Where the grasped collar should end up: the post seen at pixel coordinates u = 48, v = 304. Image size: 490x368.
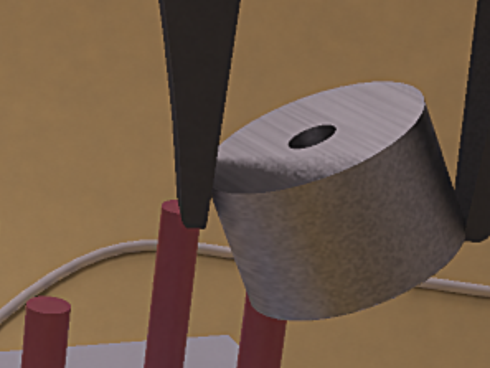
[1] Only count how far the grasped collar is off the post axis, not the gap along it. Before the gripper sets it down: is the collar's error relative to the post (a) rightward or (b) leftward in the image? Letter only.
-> a
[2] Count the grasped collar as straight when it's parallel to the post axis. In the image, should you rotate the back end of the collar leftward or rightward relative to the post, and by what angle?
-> Rightward, 25°
